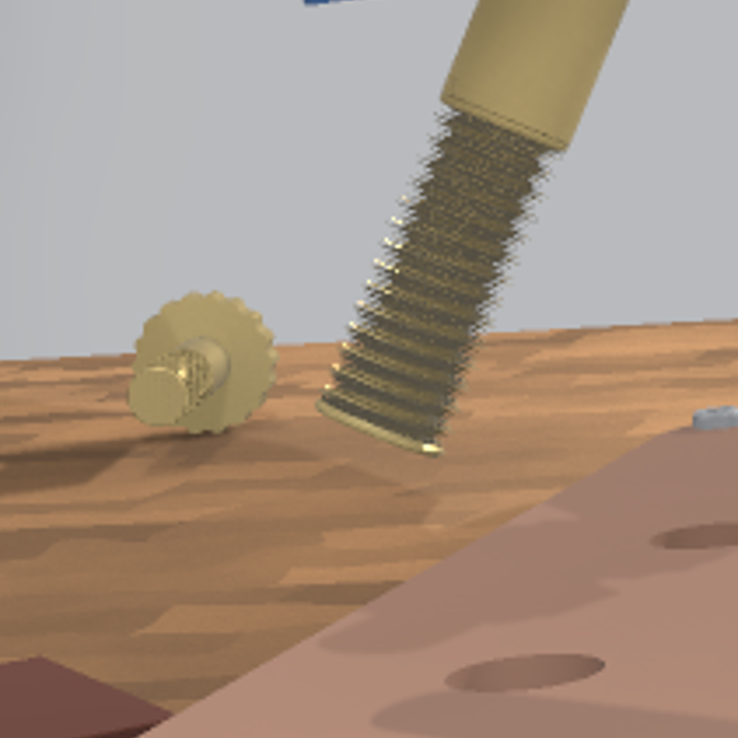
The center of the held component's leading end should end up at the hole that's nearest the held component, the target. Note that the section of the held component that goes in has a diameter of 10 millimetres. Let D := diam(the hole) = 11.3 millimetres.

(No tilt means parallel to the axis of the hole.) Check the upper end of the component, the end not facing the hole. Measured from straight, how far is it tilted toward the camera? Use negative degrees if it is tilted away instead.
-3°
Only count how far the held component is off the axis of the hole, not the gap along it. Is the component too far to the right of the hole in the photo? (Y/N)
N
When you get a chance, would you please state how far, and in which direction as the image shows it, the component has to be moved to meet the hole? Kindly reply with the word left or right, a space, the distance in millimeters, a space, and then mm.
right 8.5 mm
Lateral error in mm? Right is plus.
-8.5 mm
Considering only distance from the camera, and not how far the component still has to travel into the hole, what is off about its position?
It is too far from the camera
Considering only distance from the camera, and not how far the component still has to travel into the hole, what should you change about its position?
Move it closer to the camera
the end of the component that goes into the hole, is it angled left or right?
left
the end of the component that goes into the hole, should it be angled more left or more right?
right
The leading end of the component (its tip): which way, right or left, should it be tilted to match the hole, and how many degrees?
Right, 28°
